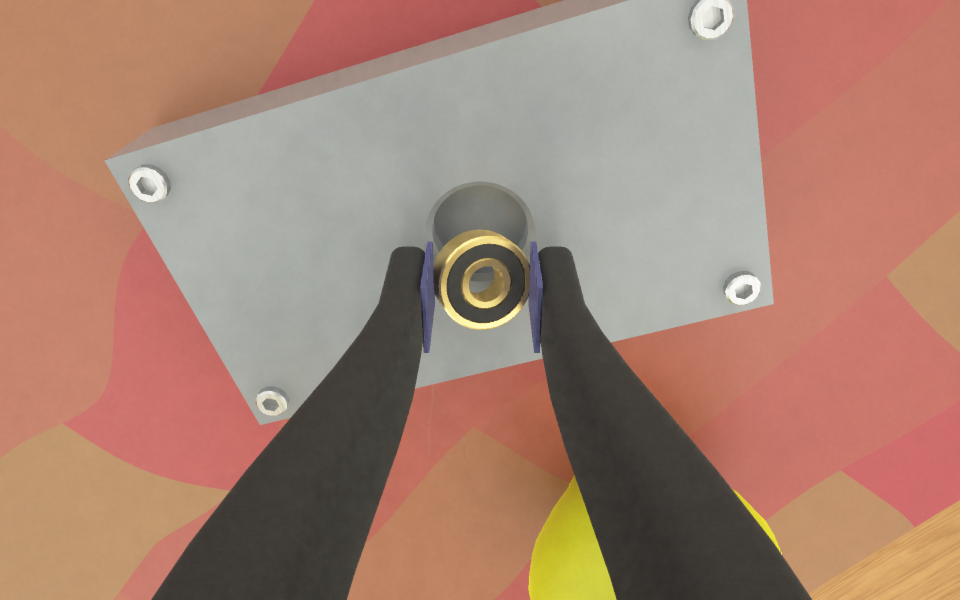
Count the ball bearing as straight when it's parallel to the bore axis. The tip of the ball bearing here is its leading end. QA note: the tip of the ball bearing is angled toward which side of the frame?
Left

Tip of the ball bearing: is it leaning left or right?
Left.

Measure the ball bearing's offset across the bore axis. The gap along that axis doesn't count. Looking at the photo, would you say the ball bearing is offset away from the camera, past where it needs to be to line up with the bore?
Yes

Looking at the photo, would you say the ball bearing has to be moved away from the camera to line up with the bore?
No

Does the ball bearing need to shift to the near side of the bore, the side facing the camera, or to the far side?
near

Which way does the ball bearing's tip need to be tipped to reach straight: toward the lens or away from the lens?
Toward the lens, by 13°.
